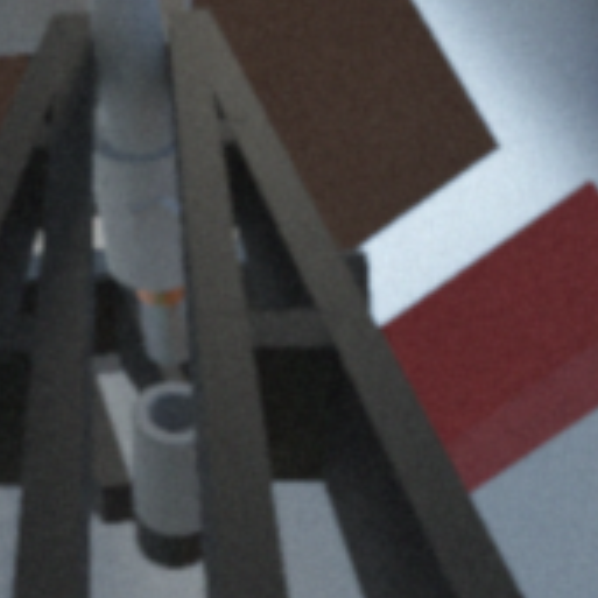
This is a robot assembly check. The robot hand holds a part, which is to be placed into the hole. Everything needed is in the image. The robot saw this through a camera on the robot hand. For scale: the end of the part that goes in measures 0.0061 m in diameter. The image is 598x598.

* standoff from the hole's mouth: 15.4 mm
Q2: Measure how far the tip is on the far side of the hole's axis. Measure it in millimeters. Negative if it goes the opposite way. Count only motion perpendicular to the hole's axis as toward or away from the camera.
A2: -4.3
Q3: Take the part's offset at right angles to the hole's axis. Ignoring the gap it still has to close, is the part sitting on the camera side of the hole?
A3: Yes
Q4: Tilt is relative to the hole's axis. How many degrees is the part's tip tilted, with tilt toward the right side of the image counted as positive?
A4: 5°
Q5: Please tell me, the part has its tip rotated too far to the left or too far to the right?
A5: Too far to the right.
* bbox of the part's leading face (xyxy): [146, 327, 196, 366]
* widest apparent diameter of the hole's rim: 54 px
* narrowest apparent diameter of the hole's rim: 40 px
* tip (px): (171, 346)
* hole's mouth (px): (174, 412)
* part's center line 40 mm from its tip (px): (135, 86)
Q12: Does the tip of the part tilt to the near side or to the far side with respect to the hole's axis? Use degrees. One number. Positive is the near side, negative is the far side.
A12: -6
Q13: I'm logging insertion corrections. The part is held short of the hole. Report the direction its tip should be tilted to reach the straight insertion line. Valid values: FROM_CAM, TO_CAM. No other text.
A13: TO_CAM
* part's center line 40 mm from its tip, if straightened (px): (169, 62)
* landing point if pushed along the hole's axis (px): (172, 437)
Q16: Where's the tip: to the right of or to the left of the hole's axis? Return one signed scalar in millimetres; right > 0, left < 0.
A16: -0.3
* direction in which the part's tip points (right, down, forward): [0.13, 0.80, 0.59]
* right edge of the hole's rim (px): (201, 412)
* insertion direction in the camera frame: [0.03, 0.86, 0.51]
